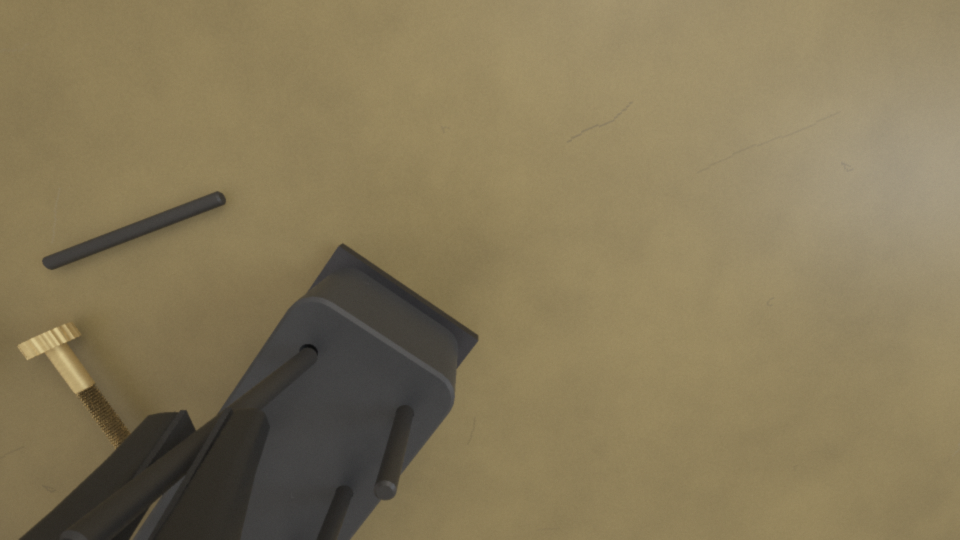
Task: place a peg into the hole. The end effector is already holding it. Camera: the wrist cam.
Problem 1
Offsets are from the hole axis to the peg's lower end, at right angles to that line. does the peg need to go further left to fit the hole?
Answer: yes
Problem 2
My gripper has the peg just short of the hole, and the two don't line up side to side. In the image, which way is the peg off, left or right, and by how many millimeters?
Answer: Right, 1.0 mm
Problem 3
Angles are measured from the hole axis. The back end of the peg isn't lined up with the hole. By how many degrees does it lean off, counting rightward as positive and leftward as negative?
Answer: -9°
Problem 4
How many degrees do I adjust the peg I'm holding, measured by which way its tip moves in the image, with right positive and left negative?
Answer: -9°
